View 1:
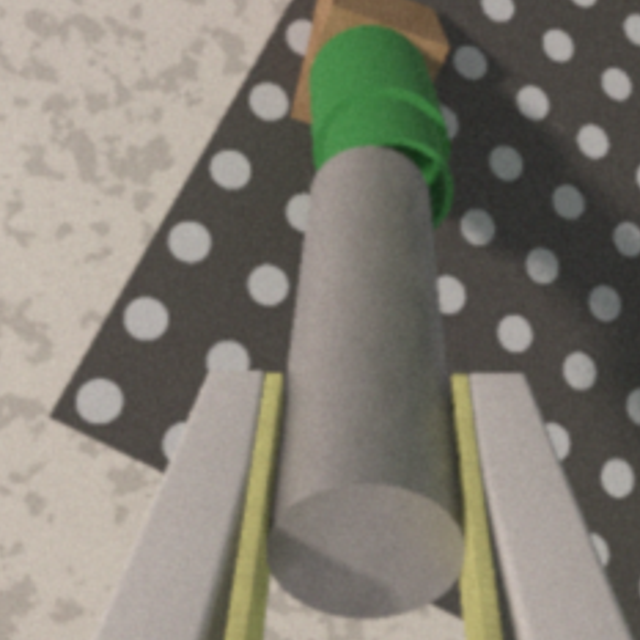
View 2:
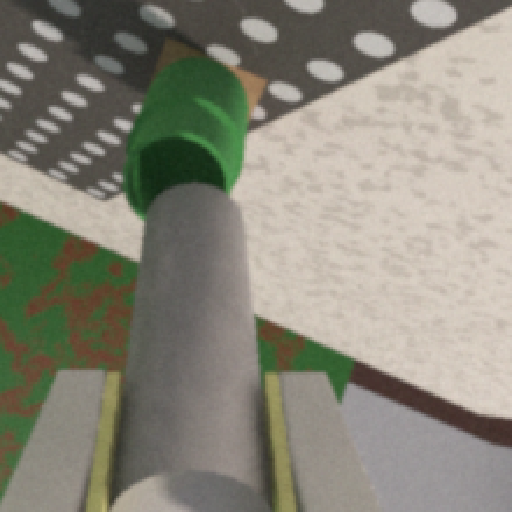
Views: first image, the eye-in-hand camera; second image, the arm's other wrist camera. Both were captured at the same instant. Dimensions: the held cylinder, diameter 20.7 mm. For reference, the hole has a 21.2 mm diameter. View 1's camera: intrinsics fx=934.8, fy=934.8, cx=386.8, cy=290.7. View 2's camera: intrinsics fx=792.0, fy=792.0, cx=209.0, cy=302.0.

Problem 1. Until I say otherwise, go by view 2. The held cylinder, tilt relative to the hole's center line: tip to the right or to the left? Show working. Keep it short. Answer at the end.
Tip at x=194, y=229
50 mm back along its center line: x=192, y=384
If it were straight, that would be at x=165, y=374
The difference has a component of 29.0 px to the right
At about 6.56 px/mm, that's 29.0 / 6.56 = 4.4 mm
Its tail end leans asin(4.4 / 50) = 5° that way, so its tip points to the left
Final answer: Left

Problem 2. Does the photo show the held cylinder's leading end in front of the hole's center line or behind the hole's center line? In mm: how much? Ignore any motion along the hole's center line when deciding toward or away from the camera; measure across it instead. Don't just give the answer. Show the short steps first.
View 2: tip at x=194, y=229, hole at x=176, y=184
View 1: tip at x=369, y=200, hole at x=390, y=195
Let g be the gap along the axis, d the offset away from view 2's camera, and s the offset to the right in view 2
s ≈ 5.7 mm
In view 2 it looks 7.8 mm out along the axis: 0.4 g + 0.91 d - 0.04 s = 7.8
In view 1 it looks 0.2 mm out along the axis: 0.5 g - 0.8 d - 0.33 s = 0.2
Solving: g = 10.7 mm, d = 4.1 mm
Final answer: Behind, 4.1 mm
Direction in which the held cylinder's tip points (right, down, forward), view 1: [-0.01, -0.55, 0.83]
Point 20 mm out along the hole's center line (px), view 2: x=165, y=225
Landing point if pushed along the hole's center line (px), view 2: x=198, y=207
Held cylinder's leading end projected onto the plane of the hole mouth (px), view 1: x=365, y=171

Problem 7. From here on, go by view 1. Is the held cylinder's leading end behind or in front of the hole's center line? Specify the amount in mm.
In front, 5.9 mm

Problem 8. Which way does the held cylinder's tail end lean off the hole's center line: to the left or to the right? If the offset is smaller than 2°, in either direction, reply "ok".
Left

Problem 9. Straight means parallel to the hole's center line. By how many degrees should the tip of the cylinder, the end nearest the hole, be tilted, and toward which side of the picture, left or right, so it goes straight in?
4° to the left

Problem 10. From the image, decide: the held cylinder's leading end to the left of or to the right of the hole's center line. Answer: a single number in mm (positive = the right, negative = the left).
-3.9

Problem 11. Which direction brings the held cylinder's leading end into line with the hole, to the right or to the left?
Right
